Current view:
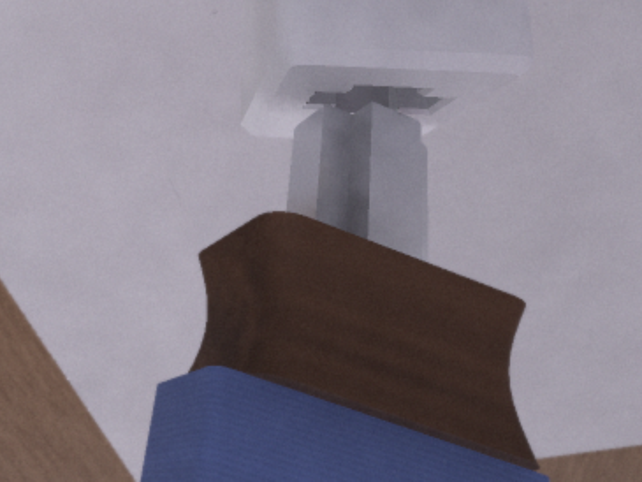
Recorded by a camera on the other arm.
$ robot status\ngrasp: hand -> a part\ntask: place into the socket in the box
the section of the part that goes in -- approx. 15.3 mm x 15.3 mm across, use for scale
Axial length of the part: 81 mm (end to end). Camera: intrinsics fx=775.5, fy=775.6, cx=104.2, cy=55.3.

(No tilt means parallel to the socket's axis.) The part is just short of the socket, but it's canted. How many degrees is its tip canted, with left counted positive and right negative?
-3°

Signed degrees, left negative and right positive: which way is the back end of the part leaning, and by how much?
-3°

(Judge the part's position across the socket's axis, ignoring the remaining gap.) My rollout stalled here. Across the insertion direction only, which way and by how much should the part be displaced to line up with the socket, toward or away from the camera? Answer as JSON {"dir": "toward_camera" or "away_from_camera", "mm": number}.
{"dir": "away_from_camera", "mm": 4.6}

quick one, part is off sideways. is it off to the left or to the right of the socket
to the left

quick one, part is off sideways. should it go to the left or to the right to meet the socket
to the right

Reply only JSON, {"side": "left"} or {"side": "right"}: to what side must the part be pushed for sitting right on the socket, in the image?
{"side": "right"}

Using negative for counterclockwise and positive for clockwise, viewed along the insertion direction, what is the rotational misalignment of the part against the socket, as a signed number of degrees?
+21°

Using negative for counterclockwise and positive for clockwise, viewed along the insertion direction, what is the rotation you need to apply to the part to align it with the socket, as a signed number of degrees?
-21°

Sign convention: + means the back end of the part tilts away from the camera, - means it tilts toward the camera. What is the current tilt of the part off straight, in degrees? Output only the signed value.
-20
